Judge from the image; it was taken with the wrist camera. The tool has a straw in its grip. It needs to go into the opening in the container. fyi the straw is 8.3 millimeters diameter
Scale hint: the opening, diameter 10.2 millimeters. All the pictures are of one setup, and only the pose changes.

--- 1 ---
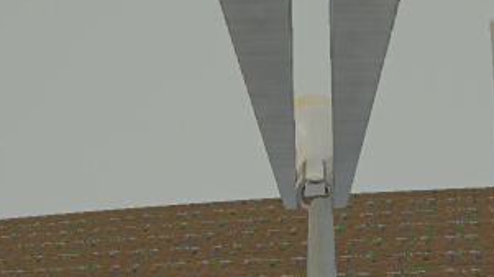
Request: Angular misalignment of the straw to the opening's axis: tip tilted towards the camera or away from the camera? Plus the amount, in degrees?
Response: Away, 4°
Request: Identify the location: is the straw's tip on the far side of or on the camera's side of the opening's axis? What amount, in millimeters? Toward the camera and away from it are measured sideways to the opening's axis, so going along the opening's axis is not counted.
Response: Far side, 0.9 mm

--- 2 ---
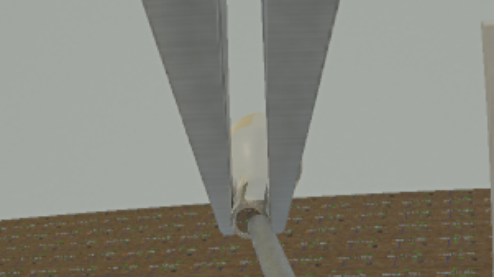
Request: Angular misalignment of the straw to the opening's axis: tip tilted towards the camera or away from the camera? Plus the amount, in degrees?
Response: Away, 9°

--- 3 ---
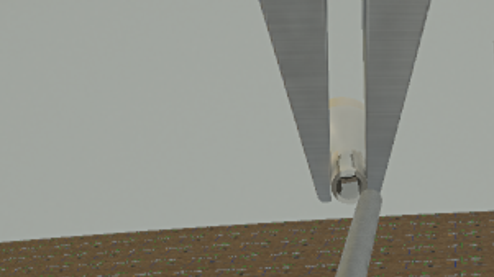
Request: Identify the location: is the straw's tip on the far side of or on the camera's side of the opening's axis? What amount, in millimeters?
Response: Camera's side, 2.5 mm

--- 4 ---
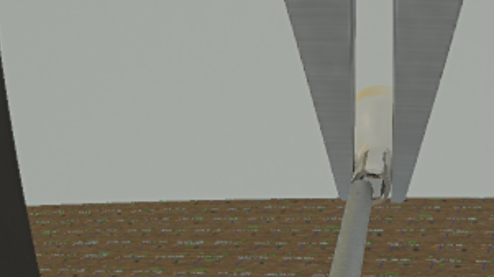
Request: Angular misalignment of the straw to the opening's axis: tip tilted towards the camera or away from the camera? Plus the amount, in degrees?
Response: 0°
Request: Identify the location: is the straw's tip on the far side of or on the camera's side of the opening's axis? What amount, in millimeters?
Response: Far side, 0.8 mm

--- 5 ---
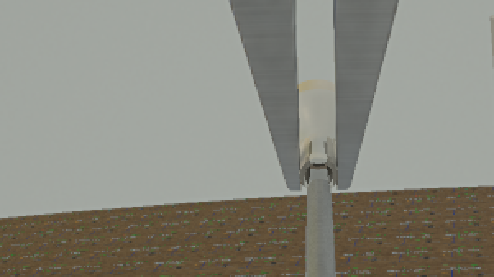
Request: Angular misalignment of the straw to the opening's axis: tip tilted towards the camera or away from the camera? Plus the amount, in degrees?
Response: 0°
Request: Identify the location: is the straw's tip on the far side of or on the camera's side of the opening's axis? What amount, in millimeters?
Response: 0.0 mm

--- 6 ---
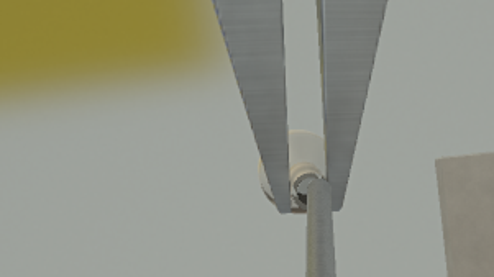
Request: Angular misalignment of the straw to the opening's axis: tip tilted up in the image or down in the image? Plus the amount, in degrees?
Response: Up, 13°
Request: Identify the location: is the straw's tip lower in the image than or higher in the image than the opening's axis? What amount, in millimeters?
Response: Higher, 1.7 mm

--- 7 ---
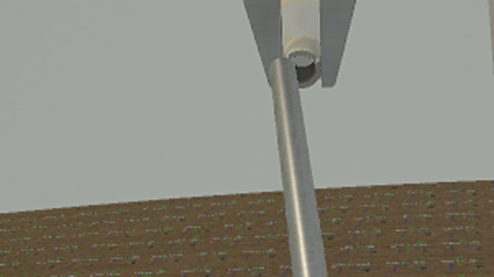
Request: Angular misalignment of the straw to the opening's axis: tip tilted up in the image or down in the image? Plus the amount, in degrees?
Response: Up, 24°
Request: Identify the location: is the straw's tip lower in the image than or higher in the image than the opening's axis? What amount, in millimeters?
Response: Higher, 5.7 mm

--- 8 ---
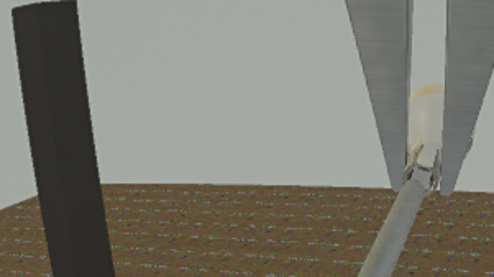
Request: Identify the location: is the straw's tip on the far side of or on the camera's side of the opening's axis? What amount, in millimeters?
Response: Camera's side, 5.2 mm
